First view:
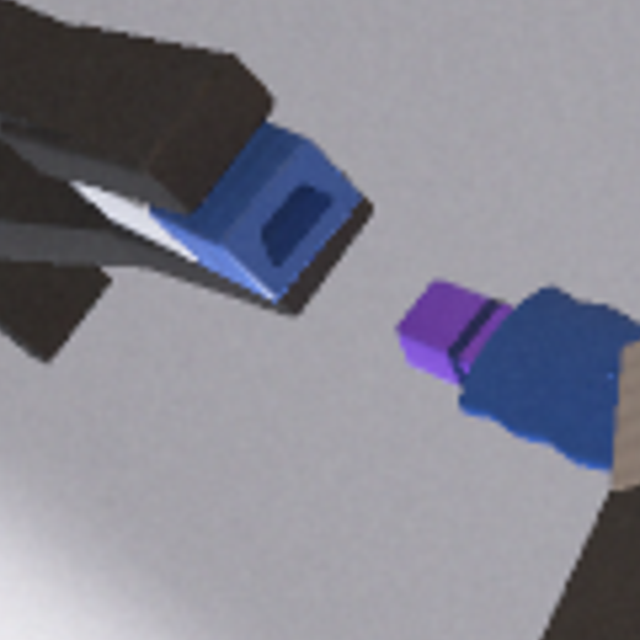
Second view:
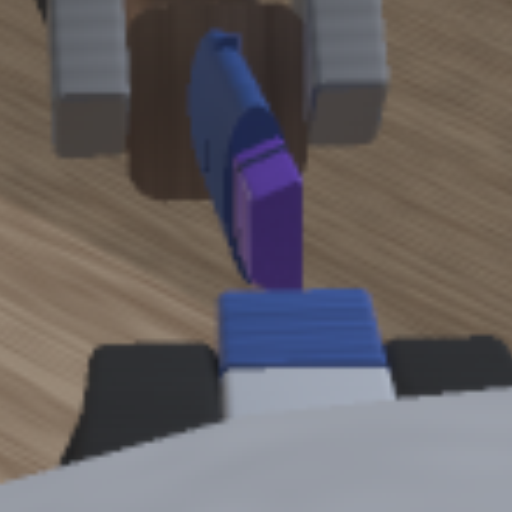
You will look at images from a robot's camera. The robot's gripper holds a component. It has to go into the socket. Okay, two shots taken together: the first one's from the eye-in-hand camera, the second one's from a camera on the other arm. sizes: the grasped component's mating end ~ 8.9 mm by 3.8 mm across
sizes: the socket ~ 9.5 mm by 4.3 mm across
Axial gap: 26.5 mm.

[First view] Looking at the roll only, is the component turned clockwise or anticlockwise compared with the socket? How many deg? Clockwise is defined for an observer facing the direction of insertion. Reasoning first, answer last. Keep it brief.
Across its tip, its midline runs from (397, 352) to (455, 279)
Matched to the socket, that would run from (397, 352) to (455, 279)
So it's rolled about 0°
Answer: 0°
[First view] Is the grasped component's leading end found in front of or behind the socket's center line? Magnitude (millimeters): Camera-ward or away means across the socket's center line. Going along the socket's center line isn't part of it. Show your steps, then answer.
The first view: tip at (426, 315), socket at (293, 221)
The second view: tip at (276, 241), socket at (292, 402)
Let g be the gap along the axis, d the offset away from the first view's camera, and s the offset downward in the first view
s ≈ 2.9 mm
In the first view it looks 13.8 mm out along the axis: 0.55 g + 0.83 d - 0.01 s = 13.8
In the second view it looks 0.4 mm across the axis (right is positive): 0.9 d + 0.44 s = 0.4
Solving: g = 26.6 mm, d = -1.0 mm
Answer: In front, 1.0 mm
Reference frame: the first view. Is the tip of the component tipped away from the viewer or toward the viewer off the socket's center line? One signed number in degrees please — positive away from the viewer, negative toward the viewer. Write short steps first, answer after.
Tip at (426, 315)
20 mm back along its center line: (554, 367)
If it were straight, that would be at (562, 379)
The difference has a component of 11.2 px toward the viewer
At about 8.86 px/mm, that's 11.2 / 8.86 = 1.3 mm
Its rear end leans asin(1.3 / 20) = 4° that way, so its tip points away from the viewer
Answer: 4
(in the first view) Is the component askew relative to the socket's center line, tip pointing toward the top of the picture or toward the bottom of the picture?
Down
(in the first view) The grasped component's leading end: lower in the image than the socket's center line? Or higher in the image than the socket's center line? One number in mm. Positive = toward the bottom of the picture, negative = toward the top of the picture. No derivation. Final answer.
2.9
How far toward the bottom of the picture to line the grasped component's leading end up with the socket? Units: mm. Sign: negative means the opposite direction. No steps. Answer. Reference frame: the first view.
-2.9
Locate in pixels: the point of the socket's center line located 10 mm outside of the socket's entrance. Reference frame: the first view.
(348, 245)
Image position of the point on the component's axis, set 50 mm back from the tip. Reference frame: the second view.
(215, 101)
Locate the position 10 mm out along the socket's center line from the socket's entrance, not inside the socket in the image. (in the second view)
(286, 353)
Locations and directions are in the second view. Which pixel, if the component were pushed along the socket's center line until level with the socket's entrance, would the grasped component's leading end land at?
(293, 354)
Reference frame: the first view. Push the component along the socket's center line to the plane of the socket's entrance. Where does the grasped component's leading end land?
(274, 244)
